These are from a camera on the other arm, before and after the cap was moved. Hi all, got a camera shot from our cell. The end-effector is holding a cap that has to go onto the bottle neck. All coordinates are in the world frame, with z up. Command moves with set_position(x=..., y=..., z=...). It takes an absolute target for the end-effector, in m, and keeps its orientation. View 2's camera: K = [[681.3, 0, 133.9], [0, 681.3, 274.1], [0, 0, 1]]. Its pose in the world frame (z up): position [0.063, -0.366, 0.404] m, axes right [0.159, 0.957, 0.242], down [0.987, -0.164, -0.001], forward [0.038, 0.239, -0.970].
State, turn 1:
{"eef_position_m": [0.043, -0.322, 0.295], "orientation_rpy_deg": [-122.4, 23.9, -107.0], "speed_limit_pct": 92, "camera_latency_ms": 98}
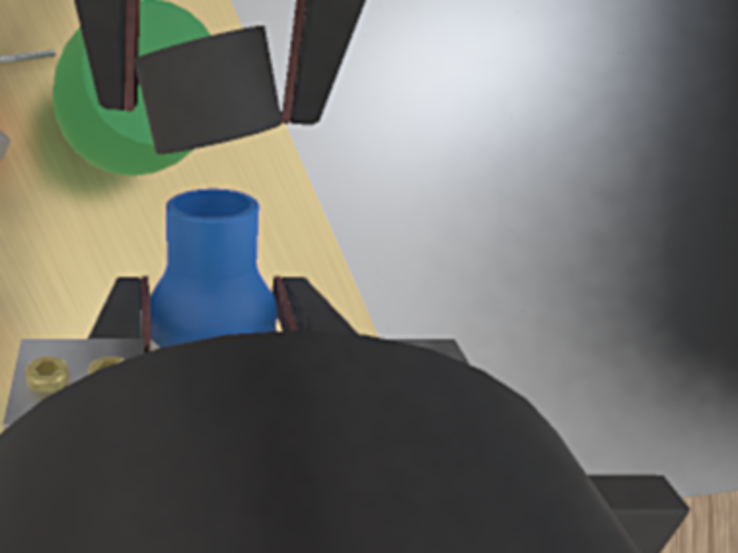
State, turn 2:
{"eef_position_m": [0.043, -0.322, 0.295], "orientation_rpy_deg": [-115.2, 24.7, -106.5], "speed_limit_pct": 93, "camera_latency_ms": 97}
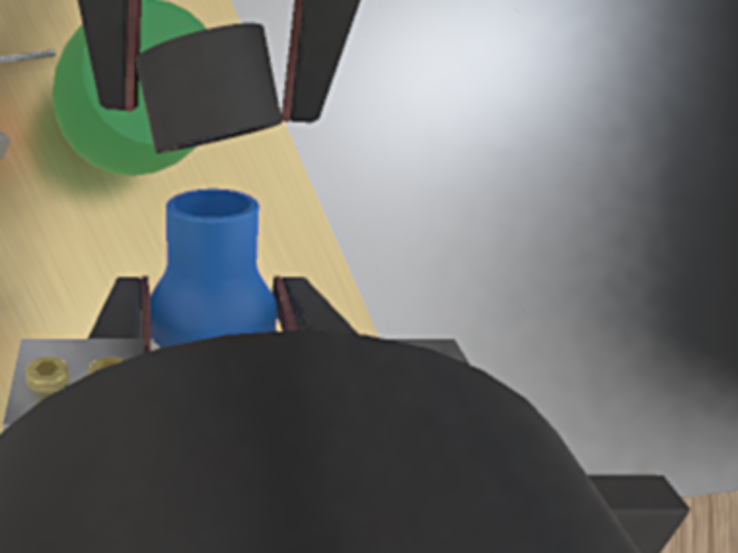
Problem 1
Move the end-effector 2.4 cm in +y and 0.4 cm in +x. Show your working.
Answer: Now at [0.043, -0.322, 0.295]
Move by [0.004, 0.024, 0.000]
x: 0.043 + 0.004 = 0.047
y: -0.322 + 0.024 = -0.298
z: 0.295 + 0.000 = 0.295
Answer: set_position(x=0.047, y=-0.298, z=0.295)
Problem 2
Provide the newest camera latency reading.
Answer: 97 ms
